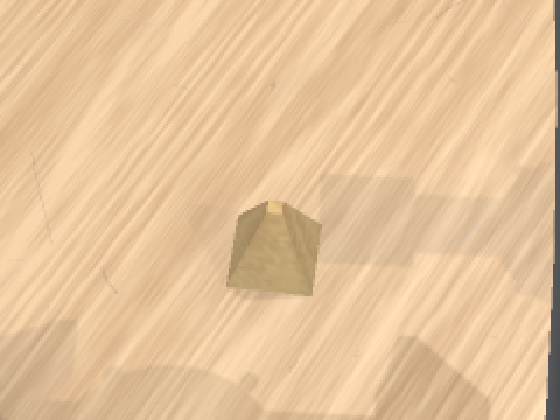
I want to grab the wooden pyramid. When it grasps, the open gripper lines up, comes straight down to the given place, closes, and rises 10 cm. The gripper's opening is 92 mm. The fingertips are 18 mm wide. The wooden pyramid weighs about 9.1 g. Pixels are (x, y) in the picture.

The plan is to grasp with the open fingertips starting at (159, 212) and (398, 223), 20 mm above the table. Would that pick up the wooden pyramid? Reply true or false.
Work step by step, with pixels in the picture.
Way in: clear.
The fingers overlap it by 14 mm from their tips.
Width at the pads: 16 mm
Once gripped, the pads press on it about 25° from head-on.
Weight: about 9.1 g
Center of mass: (274, 241), 2 mm horizontally from the middle of where it's gripped
The pads can hold that.
Answer: true
